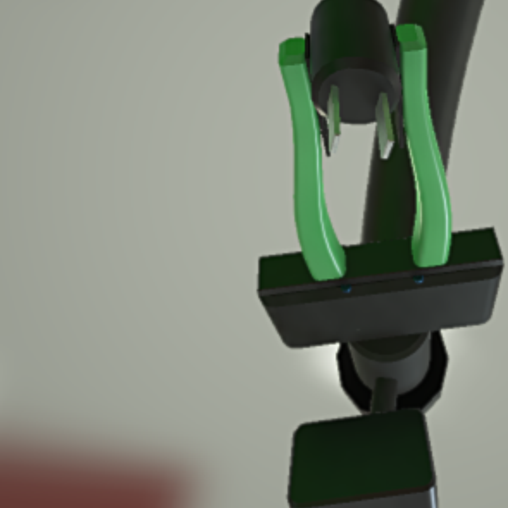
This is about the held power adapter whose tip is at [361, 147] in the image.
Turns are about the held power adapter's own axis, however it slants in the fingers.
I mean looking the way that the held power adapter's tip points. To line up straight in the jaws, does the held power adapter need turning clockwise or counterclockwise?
clockwise

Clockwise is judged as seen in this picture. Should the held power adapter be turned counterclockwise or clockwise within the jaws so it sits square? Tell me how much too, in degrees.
18 degrees counterclockwise
